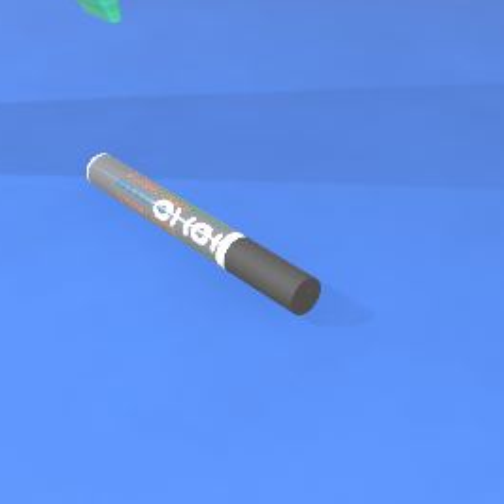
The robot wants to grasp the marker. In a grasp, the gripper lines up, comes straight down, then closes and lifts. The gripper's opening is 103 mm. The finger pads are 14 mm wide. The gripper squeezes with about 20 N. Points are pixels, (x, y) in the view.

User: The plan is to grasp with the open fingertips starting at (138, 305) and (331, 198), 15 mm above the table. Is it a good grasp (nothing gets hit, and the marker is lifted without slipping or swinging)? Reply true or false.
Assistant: false
